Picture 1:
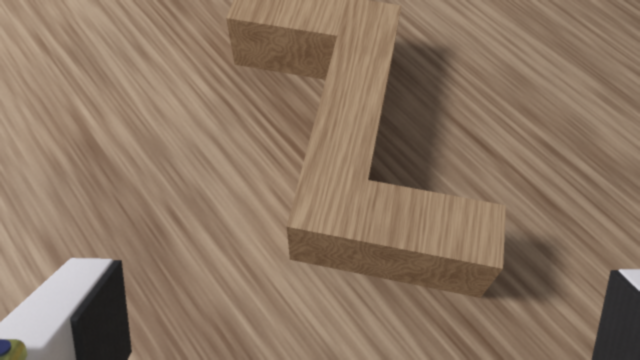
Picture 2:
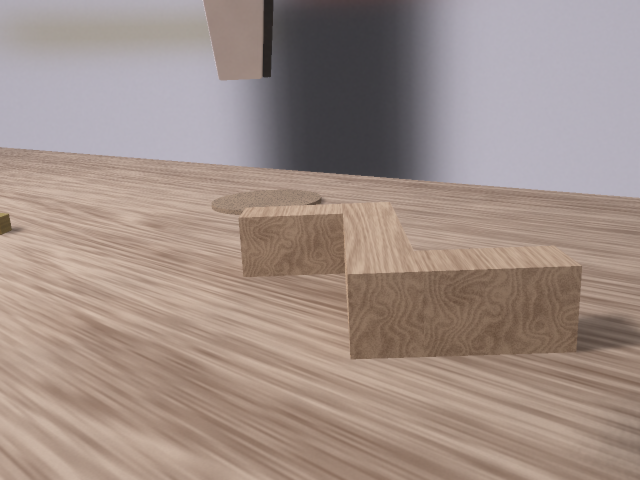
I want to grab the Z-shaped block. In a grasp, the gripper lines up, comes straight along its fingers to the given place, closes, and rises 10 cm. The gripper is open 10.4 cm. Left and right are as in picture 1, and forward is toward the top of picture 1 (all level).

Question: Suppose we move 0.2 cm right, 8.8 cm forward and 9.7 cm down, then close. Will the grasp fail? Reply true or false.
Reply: true

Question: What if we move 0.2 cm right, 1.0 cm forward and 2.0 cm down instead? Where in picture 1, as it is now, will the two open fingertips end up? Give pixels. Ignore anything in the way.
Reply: (165, 294) and (566, 302)

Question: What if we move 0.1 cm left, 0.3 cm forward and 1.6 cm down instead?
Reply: (145, 317) and (564, 325)

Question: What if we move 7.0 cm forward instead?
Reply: (170, 67) and (536, 74)

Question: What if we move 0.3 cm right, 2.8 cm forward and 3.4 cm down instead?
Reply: (187, 251) and (535, 257)
